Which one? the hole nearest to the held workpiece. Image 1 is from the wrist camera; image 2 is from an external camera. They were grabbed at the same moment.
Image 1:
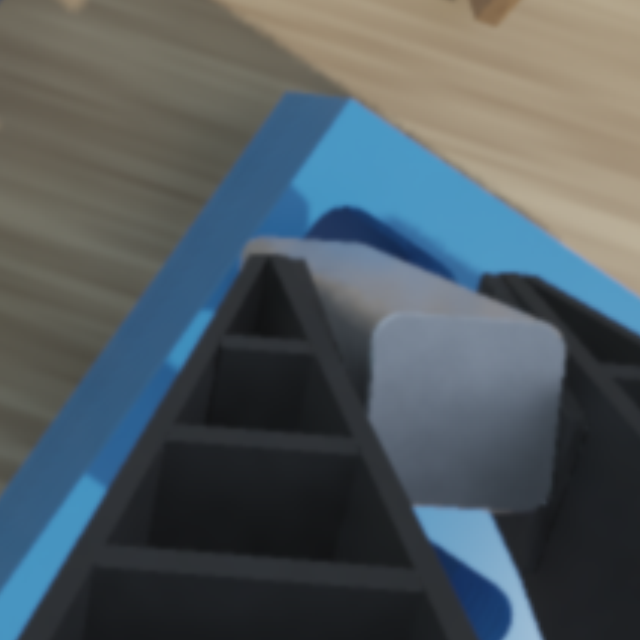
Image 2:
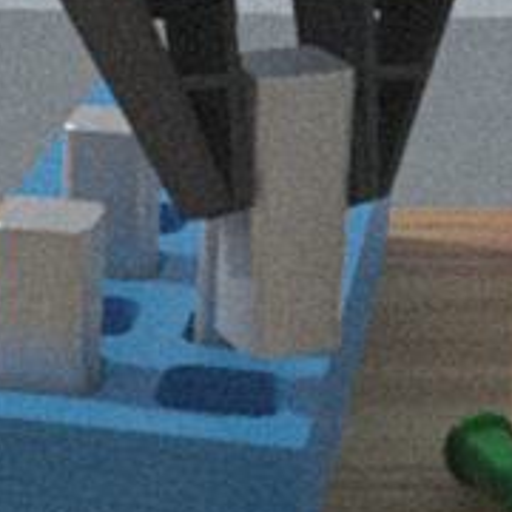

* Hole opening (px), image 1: (357, 305)
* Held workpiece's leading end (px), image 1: (304, 307)
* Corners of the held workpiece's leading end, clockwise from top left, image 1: (242, 235), (379, 244), (366, 380), (230, 371)
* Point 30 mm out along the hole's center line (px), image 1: (446, 365)
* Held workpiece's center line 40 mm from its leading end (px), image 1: (444, 401)
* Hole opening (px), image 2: (222, 390)
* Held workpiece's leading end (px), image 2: (277, 337)
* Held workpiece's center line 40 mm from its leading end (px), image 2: (287, 87)
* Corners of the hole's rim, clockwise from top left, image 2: (169, 361), (293, 374), (278, 420), (148, 406)
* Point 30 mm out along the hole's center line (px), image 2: (234, 207)
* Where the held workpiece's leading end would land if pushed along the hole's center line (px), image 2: (273, 386)
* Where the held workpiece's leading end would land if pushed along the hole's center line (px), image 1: (287, 294)
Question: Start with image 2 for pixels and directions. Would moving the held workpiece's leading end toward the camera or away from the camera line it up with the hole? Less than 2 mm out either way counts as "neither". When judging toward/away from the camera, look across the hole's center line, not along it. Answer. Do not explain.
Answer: Toward
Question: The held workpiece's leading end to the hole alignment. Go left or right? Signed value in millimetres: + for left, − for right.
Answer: 8.1
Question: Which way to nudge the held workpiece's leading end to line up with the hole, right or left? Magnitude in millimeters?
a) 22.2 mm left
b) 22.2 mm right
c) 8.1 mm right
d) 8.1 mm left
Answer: d
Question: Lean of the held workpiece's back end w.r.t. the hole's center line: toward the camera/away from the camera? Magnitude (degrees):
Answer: Toward, 1°
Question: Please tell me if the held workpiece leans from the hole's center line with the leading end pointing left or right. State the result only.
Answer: Right
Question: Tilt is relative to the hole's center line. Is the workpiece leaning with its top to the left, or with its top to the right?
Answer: Top to the left
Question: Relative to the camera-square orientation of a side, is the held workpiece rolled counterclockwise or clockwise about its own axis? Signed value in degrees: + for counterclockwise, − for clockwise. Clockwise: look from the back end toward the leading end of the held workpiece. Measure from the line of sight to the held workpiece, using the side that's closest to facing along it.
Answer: 24
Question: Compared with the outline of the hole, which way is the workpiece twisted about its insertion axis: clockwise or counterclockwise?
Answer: It's twisted counterclockwise.
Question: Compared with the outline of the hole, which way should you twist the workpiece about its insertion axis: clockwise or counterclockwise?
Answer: Twist it clockwise.
